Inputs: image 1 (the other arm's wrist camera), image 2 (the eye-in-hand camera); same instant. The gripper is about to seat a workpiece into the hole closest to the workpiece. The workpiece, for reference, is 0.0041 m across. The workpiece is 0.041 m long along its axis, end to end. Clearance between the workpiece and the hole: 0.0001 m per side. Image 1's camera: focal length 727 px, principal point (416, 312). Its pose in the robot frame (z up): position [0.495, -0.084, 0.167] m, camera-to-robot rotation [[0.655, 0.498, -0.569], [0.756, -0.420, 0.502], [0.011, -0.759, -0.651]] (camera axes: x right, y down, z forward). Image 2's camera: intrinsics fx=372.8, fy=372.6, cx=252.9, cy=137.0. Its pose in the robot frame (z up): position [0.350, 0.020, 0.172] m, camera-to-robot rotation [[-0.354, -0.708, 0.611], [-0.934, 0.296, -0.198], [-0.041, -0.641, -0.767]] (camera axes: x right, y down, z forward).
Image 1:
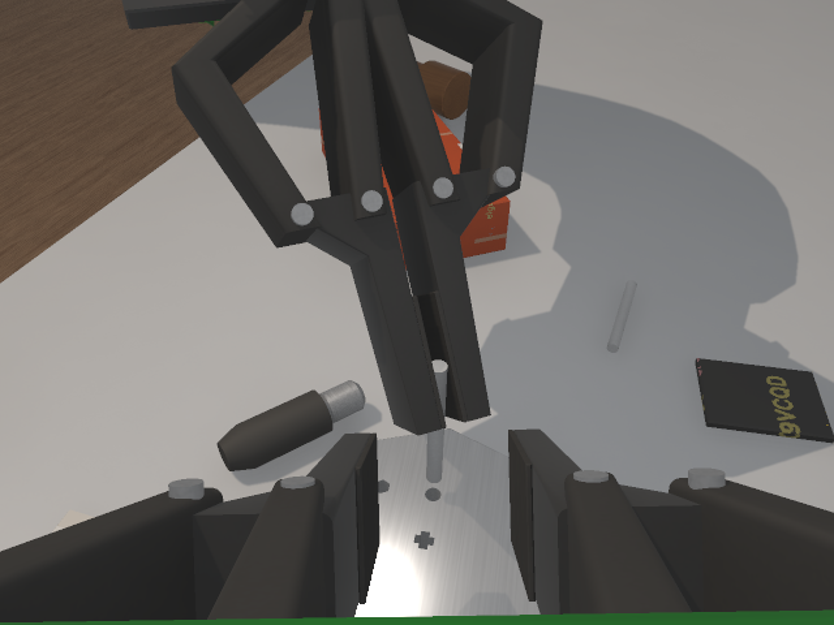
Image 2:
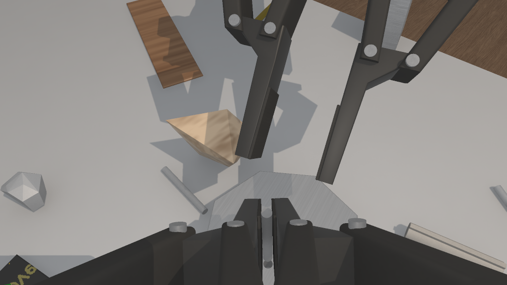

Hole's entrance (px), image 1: (433, 494)
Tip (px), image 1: (434, 476)
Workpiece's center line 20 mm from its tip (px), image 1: (436, 426)
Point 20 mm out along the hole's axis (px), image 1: (435, 446)
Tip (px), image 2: (267, 257)
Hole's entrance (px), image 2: (268, 263)
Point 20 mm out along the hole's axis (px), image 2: (267, 245)
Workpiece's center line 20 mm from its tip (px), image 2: (267, 237)
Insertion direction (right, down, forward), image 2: [0.04, 0.64, 0.77]
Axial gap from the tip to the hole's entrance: 7.7 mm
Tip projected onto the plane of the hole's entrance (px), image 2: (267, 263)
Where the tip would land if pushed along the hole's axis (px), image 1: (433, 494)
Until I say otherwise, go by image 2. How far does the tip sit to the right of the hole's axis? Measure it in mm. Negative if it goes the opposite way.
0.0
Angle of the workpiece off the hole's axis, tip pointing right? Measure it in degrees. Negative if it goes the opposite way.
0
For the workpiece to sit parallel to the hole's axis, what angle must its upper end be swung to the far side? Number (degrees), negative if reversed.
0
